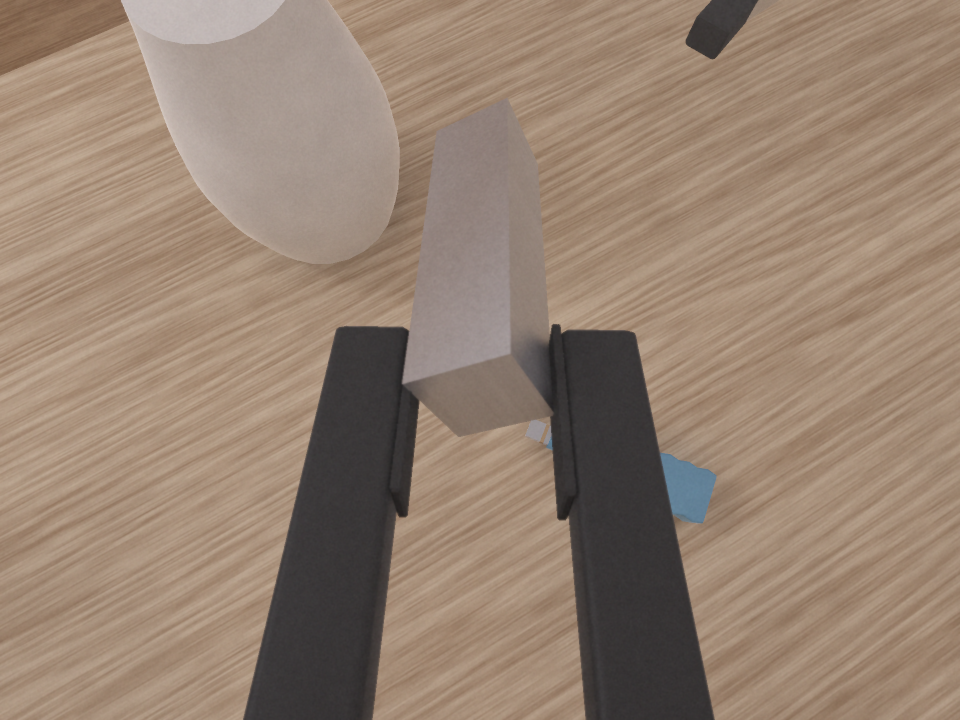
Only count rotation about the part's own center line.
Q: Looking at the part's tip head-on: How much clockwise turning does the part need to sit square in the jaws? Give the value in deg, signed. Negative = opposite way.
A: -26.7
